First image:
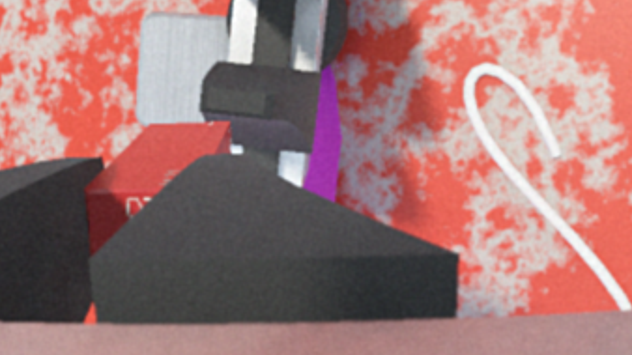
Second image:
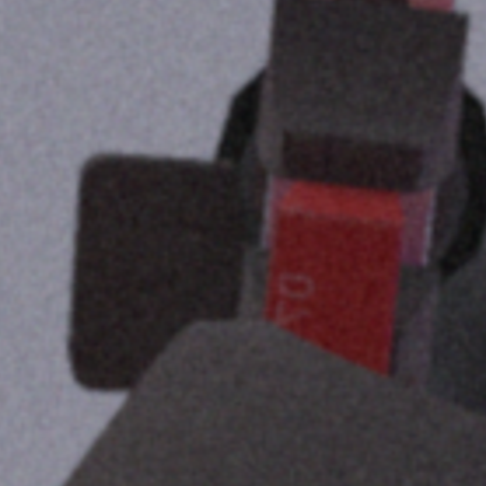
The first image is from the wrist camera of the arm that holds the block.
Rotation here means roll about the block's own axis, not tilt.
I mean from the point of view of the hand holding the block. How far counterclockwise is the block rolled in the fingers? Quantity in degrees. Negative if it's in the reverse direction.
0
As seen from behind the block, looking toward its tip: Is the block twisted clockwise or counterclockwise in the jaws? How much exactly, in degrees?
0 degrees
